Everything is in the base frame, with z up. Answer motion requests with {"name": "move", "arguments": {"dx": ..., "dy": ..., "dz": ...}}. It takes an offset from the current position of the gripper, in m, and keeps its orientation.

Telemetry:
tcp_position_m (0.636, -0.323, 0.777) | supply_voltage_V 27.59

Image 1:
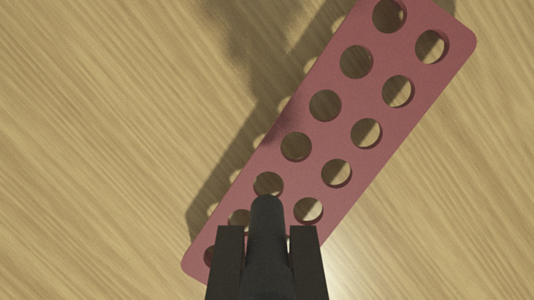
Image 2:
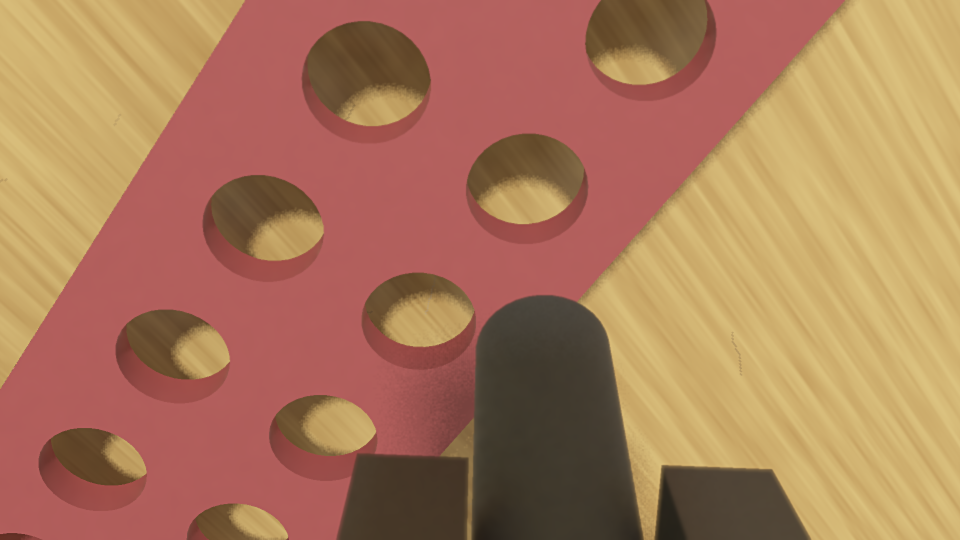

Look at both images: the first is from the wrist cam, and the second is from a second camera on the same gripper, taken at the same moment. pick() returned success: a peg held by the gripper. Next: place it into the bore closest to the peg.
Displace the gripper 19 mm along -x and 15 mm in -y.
{"name": "move", "arguments": {"dx": -0.019, "dy": -0.015, "dz": 0.000}}
